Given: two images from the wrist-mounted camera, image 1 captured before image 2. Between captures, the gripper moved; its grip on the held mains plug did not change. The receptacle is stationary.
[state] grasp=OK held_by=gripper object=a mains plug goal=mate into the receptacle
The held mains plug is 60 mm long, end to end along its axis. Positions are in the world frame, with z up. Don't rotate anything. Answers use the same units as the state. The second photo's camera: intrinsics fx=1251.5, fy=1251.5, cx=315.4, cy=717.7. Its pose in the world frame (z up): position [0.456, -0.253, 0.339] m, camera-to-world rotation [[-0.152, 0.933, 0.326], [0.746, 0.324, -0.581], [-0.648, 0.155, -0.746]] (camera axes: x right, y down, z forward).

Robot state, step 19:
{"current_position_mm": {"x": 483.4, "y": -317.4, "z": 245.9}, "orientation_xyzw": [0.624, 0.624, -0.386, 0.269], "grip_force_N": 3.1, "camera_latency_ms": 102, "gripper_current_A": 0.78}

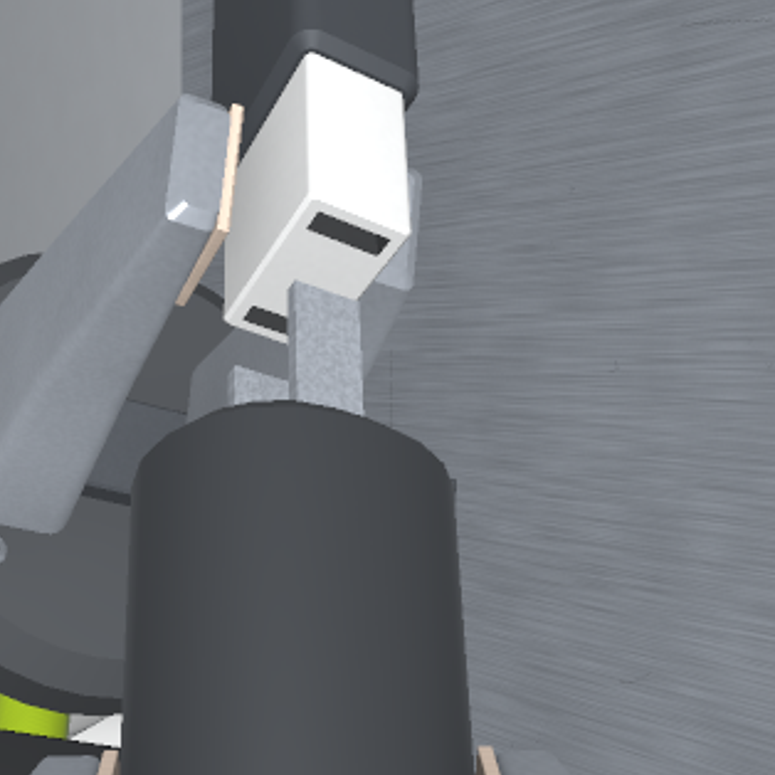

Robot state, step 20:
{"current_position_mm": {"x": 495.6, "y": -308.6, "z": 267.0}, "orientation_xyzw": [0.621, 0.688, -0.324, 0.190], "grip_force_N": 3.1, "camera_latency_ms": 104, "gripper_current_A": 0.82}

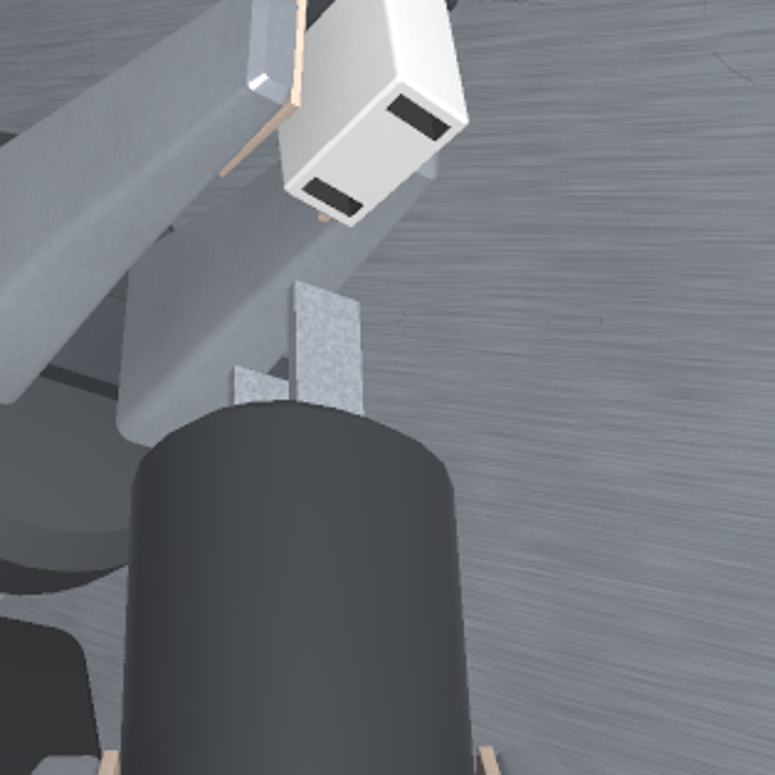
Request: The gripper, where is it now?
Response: {"x": 495.6, "y": -308.6, "z": 267.0}
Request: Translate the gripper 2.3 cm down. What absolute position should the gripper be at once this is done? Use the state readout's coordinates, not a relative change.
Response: {"x": 495.6, "y": -308.6, "z": 244.0}
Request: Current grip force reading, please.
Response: 3.1 N
